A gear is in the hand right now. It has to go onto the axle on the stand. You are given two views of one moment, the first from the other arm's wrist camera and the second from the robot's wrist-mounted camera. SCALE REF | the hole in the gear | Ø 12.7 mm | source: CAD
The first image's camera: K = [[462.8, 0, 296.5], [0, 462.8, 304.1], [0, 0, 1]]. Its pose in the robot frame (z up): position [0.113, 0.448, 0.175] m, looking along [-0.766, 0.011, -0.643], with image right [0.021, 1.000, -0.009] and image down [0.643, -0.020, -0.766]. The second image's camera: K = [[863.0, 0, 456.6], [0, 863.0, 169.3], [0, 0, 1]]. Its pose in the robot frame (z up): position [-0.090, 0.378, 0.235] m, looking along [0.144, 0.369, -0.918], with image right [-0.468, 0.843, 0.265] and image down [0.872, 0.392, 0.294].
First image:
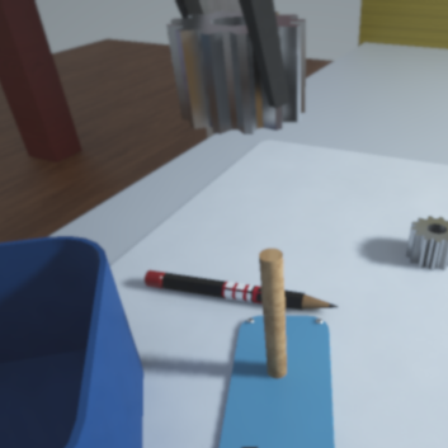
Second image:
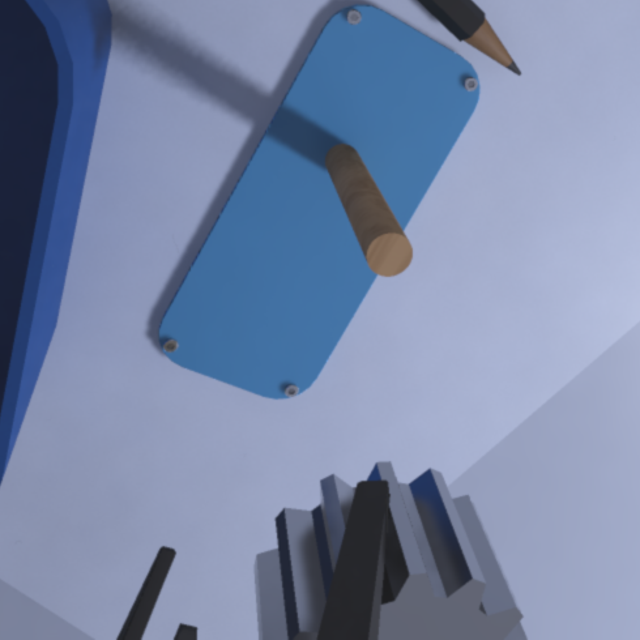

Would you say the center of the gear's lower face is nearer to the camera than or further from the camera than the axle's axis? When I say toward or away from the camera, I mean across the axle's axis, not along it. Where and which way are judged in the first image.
Nearer

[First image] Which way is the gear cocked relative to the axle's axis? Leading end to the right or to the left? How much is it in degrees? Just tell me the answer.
0 deg

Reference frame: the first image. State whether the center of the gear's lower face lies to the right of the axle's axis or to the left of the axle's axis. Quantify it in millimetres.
Left, 5.7 mm

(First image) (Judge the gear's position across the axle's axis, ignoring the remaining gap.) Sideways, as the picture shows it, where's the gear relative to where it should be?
Too far left
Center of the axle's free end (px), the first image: (270, 254)
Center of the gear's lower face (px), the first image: (243, 112)
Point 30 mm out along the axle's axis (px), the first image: (267, 184)
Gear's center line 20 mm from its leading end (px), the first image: (237, 28)
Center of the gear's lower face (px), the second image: (372, 561)
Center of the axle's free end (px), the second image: (389, 255)
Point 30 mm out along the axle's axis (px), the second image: (422, 320)
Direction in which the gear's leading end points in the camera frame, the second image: [-0.27, -0.29, 0.92]
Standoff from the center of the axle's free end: 62.9 mm
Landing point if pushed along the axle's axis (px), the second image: (319, 349)
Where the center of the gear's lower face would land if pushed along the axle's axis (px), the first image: (258, 293)
